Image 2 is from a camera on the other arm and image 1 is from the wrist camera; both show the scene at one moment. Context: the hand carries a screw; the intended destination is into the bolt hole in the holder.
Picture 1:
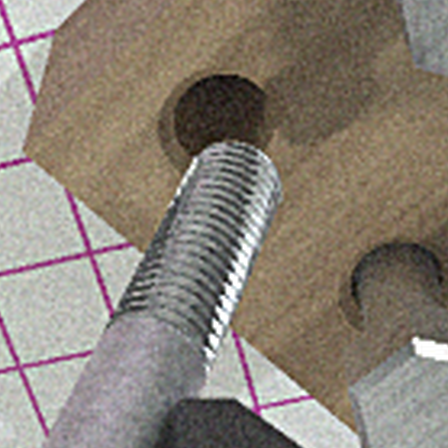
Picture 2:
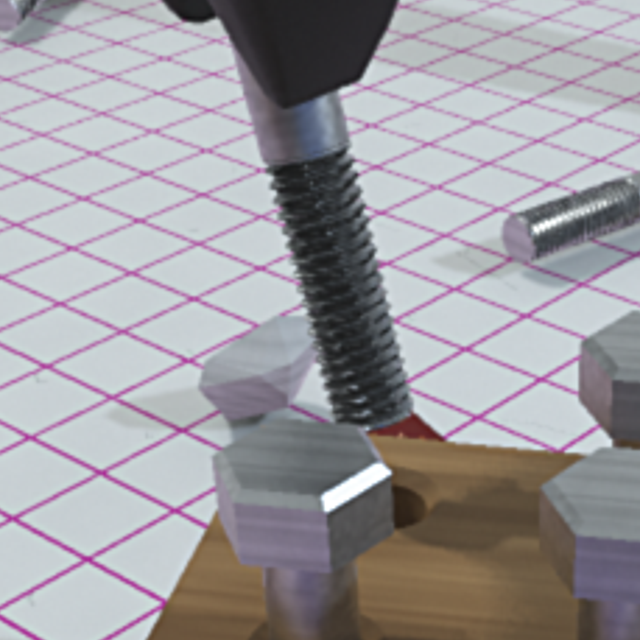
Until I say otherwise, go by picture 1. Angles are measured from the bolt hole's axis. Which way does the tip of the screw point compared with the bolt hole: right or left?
Right
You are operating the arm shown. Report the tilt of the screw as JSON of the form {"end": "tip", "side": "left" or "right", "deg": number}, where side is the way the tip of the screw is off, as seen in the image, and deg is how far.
{"end": "tip", "side": "right", "deg": 15}
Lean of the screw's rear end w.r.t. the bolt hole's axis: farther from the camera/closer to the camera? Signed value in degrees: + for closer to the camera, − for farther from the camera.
-3
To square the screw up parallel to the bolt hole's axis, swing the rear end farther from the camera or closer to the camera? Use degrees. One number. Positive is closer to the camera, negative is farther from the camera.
3
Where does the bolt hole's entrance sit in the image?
[224, 128]
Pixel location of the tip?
[236, 181]
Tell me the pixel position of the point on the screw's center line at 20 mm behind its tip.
[184, 294]
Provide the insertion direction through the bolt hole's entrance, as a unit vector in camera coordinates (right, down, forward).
[0.10, -0.48, 0.87]
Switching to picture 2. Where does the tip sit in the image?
[374, 417]
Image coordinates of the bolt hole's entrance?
[378, 497]
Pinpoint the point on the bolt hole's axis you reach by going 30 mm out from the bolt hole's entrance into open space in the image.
[365, 259]
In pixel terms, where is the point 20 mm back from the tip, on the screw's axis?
[330, 244]
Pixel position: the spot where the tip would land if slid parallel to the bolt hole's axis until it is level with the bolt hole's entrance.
[378, 502]
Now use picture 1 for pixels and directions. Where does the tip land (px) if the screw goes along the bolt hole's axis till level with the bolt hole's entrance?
[233, 132]
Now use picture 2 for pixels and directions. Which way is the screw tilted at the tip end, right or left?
Right
